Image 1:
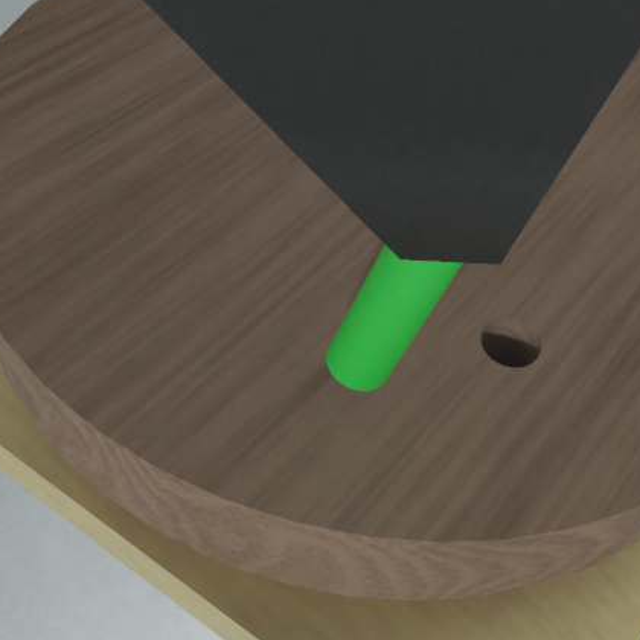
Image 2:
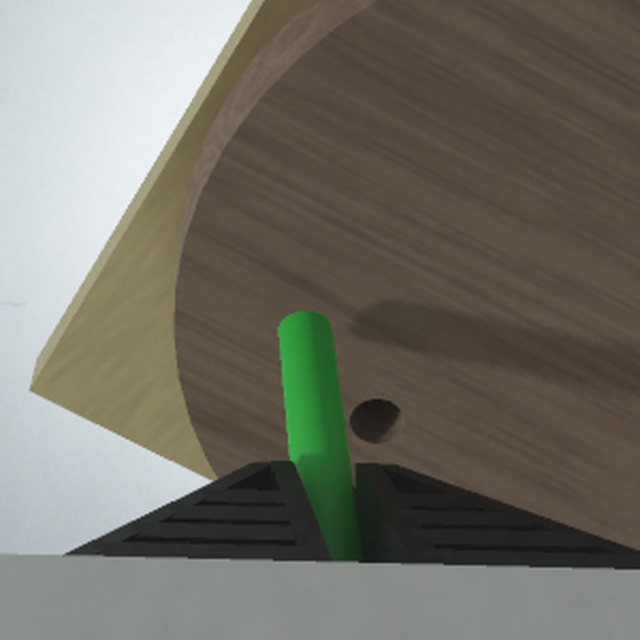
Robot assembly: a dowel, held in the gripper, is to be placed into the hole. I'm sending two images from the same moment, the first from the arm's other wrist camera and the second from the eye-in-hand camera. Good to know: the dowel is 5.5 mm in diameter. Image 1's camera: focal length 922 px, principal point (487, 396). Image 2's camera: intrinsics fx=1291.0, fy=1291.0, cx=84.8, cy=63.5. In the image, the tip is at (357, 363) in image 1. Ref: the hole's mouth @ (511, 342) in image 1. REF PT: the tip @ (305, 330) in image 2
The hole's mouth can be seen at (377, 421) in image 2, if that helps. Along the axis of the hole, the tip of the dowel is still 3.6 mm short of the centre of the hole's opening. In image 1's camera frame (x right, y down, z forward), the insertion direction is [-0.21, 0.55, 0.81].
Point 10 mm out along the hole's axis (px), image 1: (538, 271)
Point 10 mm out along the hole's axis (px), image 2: (386, 482)
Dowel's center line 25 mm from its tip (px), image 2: (329, 542)
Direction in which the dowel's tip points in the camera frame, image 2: [0.06, -0.57, 0.82]
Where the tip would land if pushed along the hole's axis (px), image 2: (303, 310)
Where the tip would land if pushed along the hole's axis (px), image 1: (353, 387)
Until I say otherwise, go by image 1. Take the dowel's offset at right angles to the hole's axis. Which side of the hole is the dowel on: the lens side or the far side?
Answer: the lens side
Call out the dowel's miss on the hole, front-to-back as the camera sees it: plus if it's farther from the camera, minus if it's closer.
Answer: -9.9 mm
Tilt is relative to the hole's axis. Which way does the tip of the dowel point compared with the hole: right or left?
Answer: Left
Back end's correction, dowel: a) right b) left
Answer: b
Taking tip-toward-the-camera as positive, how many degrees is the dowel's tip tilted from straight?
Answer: 4.2 degrees
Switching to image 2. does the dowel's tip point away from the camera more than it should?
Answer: no
